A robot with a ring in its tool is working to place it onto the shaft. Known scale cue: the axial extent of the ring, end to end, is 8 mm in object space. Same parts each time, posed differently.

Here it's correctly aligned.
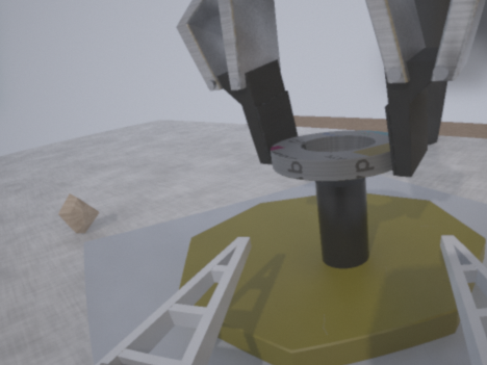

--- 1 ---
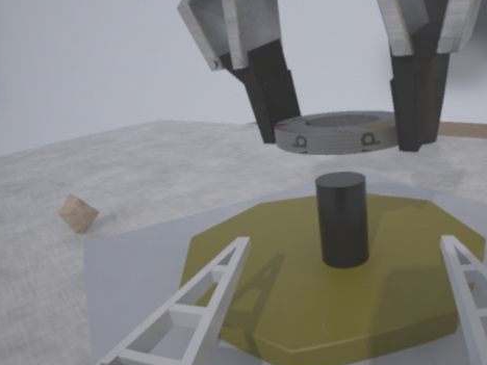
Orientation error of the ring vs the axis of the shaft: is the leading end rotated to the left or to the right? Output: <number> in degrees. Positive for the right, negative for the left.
-0.1

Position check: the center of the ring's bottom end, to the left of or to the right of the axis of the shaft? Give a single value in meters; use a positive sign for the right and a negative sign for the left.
0.0025
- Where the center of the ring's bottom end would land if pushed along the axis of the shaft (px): [346, 178]

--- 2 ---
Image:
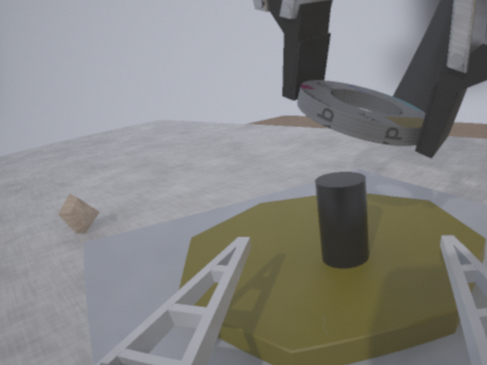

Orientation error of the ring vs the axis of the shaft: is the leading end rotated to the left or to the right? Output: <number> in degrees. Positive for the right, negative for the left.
-18.3

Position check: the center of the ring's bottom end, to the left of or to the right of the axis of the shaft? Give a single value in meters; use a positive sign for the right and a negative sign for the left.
0.0109
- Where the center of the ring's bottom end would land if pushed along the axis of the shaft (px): [365, 175]

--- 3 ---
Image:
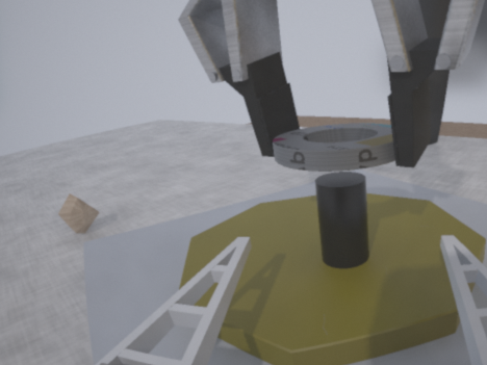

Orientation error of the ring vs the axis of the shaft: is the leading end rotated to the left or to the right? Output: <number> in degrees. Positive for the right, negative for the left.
0.1

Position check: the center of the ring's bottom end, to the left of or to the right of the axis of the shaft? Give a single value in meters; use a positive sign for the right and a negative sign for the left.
0.0012
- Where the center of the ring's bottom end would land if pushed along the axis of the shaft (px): [343, 178]

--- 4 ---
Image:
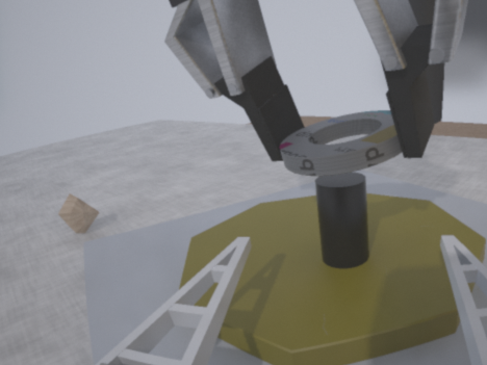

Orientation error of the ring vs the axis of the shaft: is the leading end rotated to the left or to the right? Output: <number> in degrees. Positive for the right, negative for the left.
8.9

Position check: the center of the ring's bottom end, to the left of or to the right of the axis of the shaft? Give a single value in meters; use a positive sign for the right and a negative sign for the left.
0.0044
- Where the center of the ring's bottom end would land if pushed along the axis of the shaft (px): [350, 176]

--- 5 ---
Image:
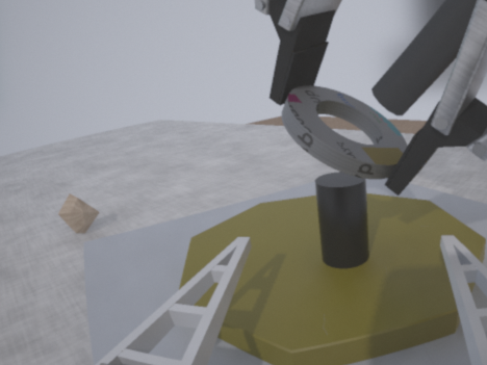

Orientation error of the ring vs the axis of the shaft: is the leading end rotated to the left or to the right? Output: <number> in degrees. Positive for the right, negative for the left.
-28.3

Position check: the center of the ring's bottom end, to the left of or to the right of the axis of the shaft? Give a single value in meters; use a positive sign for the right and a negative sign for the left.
0.0022
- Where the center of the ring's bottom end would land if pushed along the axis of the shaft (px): [345, 175]

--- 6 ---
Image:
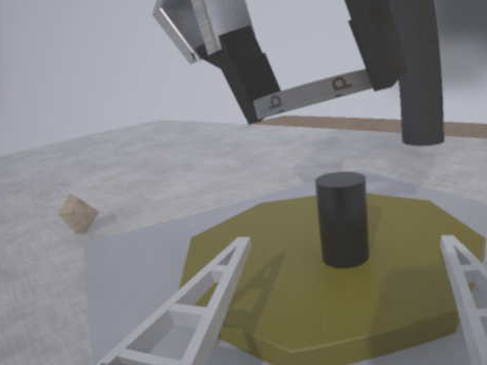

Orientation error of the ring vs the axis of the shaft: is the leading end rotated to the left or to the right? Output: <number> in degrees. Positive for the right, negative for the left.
11.1

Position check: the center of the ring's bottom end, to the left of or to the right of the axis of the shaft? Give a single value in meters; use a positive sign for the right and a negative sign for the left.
-0.0049
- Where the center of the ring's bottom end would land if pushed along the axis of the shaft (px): [328, 177]

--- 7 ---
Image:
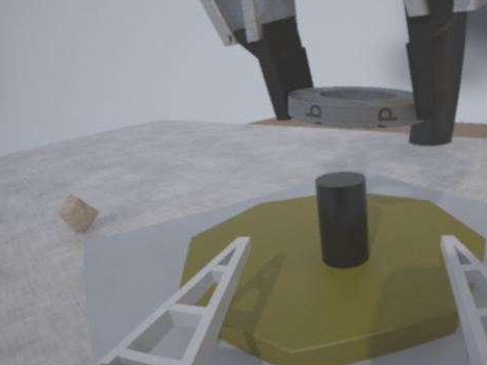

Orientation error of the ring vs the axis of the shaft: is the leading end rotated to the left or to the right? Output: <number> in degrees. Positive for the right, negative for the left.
-4.6

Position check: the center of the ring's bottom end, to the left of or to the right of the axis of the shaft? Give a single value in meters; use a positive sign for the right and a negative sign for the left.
0.0091
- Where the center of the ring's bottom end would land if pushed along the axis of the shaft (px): [361, 178]
